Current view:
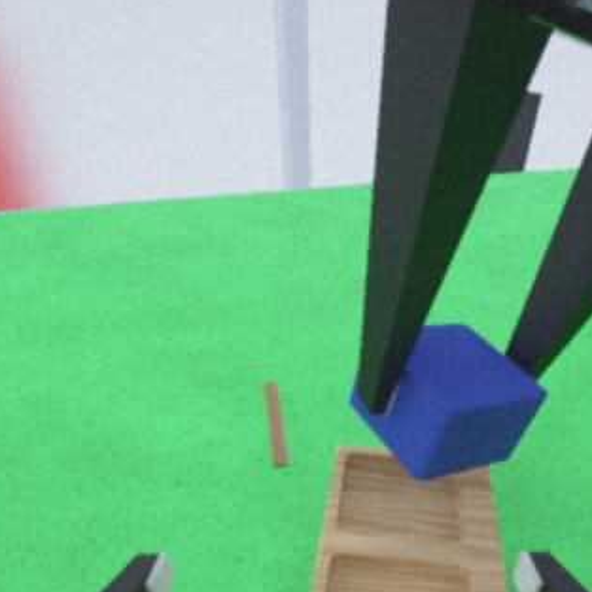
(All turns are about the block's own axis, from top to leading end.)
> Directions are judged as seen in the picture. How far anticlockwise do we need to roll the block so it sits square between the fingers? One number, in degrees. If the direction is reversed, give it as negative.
-8
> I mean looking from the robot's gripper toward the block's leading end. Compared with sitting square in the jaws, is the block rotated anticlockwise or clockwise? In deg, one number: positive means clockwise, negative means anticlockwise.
-8
